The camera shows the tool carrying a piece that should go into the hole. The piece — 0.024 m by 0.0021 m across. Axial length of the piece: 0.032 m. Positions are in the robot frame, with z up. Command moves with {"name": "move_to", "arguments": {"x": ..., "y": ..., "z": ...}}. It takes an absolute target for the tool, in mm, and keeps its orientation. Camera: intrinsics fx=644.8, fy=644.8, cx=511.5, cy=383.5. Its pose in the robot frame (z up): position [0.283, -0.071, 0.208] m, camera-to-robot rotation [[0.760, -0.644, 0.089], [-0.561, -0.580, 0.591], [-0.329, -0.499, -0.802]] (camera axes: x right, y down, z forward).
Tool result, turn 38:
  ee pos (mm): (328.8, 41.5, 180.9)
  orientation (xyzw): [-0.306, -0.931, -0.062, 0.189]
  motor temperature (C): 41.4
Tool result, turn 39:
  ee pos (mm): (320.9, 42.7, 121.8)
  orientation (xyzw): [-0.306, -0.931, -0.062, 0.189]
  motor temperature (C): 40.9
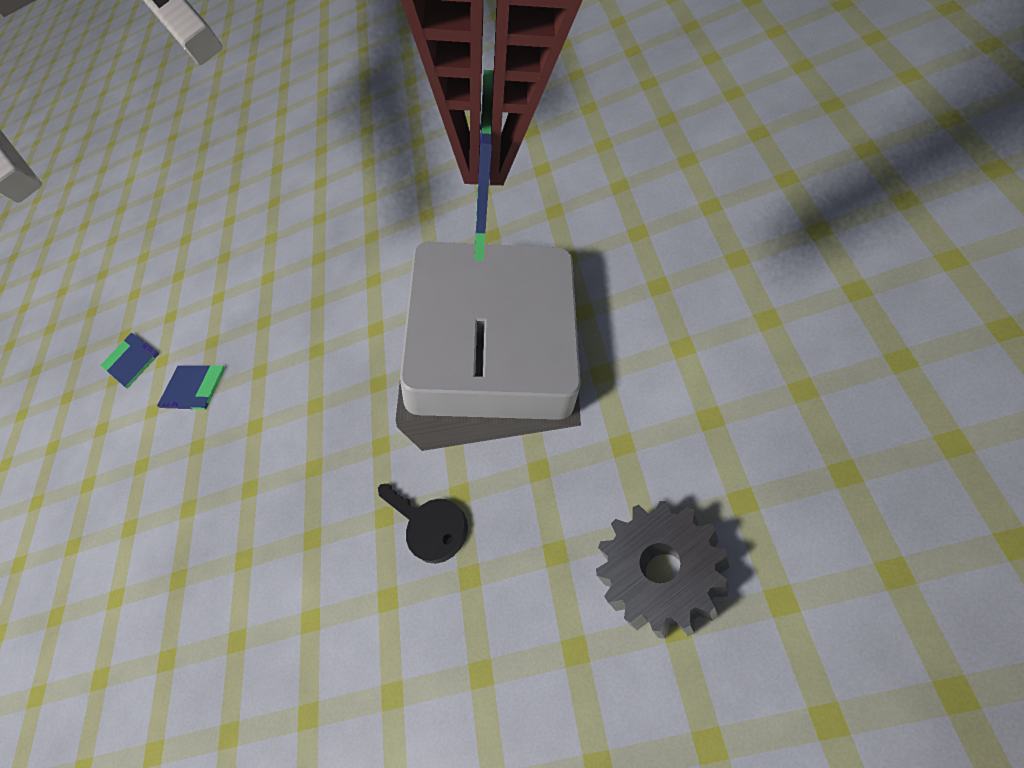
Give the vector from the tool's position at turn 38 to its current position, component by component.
(-7.9, 1.2, -59.1)

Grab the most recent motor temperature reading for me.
40.9 C

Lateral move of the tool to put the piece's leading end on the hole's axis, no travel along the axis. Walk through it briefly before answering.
Now at (320.9, 42.7, 121.8)
Move by (13.2, 16.0, -0.5)
x: 320.9 + 13.2 = 334.1
y: 42.7 + 16.0 = 58.7
z: 121.8 - 0.5 = 121.3
=> {"name": "move_to", "arguments": {"x": 334.1, "y": 58.7, "z": 121.3}}

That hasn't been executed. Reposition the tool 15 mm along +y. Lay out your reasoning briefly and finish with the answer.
Now at (320.9, 42.7, 121.8)
Move by (0.0, 15.0, 0.0)
x: 320.9 + 0.0 = 320.9
y: 42.7 + 15.0 = 57.7
z: 121.8 + 0.0 = 121.8
=> {"name": "move_to", "arguments": {"x": 320.9, "y": 57.7, "z": 121.8}}
